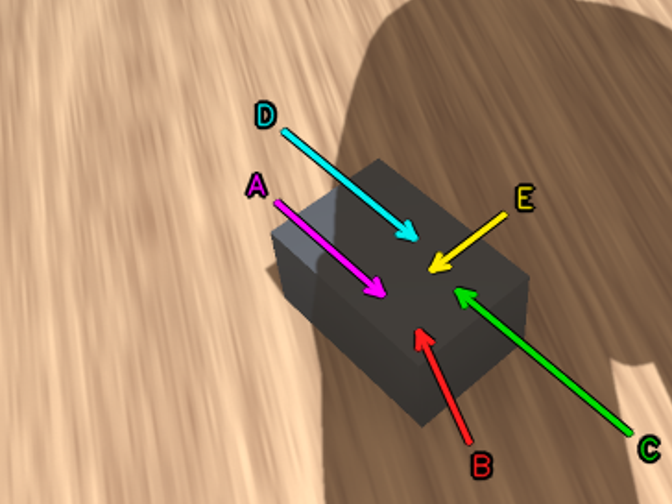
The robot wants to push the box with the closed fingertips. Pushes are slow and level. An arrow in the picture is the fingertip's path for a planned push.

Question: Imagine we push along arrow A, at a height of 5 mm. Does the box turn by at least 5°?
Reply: No.
